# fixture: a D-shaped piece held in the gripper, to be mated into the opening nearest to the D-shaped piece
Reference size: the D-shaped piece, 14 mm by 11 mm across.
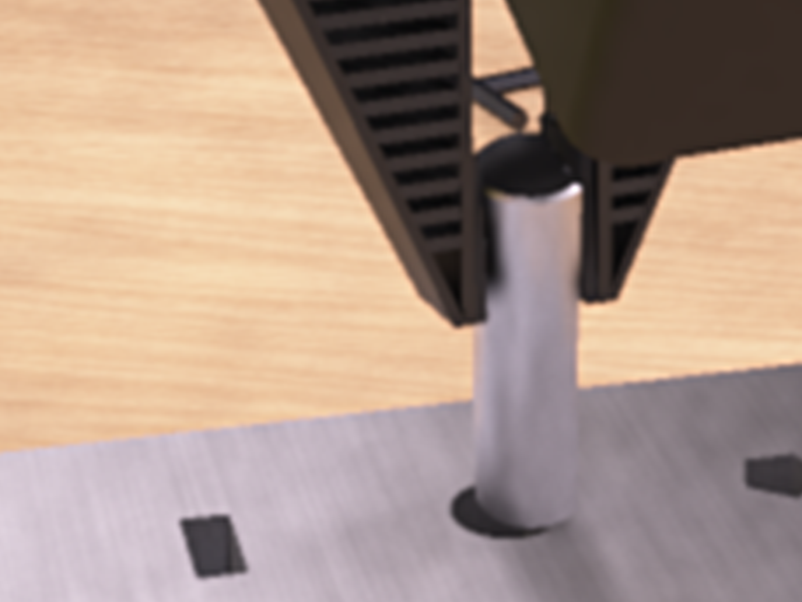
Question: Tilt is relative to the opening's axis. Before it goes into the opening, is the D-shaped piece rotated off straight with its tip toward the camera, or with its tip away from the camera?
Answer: It's rotated with its tip away from the camera.
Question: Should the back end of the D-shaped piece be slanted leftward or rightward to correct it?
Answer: It should be slanted rightward.
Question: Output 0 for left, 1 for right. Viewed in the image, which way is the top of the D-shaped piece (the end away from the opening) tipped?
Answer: 0
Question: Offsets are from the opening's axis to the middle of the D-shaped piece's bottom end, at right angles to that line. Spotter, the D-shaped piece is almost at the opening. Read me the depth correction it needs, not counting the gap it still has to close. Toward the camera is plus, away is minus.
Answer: +1.9 mm
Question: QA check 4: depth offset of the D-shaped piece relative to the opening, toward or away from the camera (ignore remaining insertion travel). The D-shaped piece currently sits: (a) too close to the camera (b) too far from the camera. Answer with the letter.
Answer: b
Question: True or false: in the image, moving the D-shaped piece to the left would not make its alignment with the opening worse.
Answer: True
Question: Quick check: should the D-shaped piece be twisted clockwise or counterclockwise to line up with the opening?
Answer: clockwise
